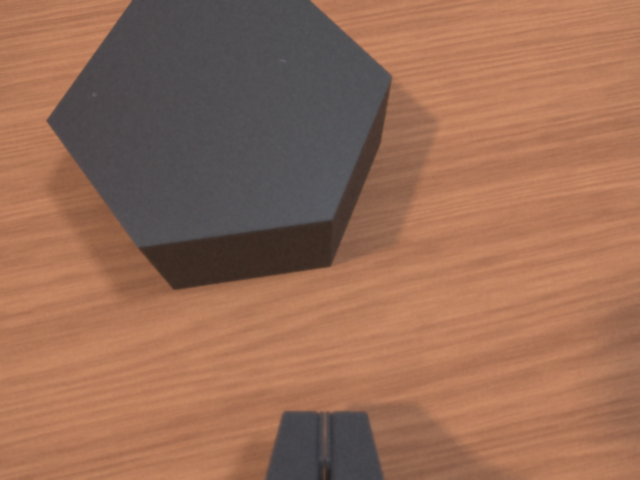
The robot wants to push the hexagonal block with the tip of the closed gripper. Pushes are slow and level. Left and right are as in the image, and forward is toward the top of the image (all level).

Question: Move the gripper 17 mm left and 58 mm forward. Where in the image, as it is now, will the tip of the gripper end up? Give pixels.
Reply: (255, 197)

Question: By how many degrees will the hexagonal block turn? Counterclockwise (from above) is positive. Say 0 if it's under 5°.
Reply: 0

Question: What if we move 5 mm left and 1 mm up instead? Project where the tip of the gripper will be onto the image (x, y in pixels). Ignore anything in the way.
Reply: (300, 443)

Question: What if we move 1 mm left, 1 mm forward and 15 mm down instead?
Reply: (320, 443)

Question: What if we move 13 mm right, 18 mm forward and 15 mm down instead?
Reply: (378, 369)
